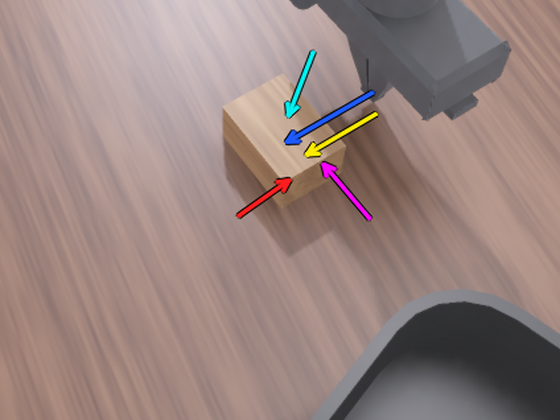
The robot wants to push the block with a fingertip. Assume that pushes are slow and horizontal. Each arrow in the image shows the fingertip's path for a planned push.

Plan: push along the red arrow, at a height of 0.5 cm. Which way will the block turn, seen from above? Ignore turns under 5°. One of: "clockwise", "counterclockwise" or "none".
counterclockwise
